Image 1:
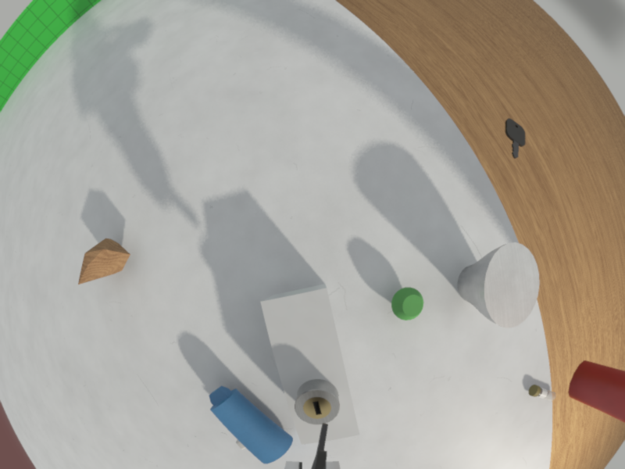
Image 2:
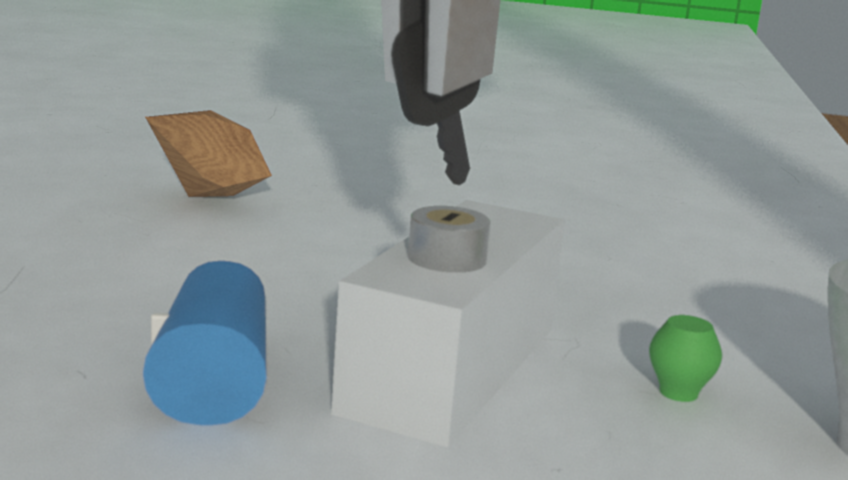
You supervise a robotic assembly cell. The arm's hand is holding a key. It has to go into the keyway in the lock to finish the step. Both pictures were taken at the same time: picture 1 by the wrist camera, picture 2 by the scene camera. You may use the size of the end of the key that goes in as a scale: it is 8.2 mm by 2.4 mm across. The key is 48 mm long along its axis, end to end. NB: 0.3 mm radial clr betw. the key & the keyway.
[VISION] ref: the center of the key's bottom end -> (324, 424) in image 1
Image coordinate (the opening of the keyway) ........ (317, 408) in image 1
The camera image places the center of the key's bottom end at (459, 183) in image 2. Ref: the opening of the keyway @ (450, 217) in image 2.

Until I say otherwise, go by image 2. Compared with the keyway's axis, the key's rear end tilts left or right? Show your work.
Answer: Tip at (459, 183)
20 mm back along its center line: (446, 117)
If it were straight, that would be at (465, 113)
The difference has a component of 18.5 px left
At about 3.65 px/mm, that's 18.5 / 3.65 = 5.1 mm
Its rear end leans asin(5.1 / 20) = 15° that way, so its tip points right
=> left

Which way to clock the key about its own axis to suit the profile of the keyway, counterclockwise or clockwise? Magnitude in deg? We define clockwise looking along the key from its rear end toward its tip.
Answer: 22 degrees counterclockwise

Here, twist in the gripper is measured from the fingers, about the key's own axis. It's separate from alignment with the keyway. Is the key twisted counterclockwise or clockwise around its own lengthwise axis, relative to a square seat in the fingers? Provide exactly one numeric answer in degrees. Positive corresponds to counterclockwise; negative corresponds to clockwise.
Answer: -8

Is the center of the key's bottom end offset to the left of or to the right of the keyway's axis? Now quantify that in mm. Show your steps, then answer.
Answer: Tip at (459, 183), keyway at (450, 217)
Gap along the axis ≈ 11.6 mm
Pushed straight in, it lands at (455, 222)
Its miss has a component of 5.3 px right
Scale that way ≈ 3.5 px/mm
Offset = 5.3 / 3.5 = 1.5 mm
=> 1.5 mm right

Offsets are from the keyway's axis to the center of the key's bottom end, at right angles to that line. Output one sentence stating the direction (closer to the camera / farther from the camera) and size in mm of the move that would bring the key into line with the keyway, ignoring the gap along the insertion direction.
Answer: Move it 4.5 mm farther from the camera.

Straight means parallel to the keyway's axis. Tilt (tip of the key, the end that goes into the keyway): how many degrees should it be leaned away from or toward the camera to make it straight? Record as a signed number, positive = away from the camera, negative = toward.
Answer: -10°

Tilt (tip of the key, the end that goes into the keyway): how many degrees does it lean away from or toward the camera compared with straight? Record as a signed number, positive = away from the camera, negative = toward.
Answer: 10°
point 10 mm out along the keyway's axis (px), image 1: (316, 418)
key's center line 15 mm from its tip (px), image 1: (320, 449)
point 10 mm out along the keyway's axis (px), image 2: (453, 183)
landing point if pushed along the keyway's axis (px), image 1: (324, 412)

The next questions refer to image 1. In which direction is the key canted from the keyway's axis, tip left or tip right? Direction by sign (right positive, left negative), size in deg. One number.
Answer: 7

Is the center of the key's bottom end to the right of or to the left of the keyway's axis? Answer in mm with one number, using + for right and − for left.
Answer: 3.7

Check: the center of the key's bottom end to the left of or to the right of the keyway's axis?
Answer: right
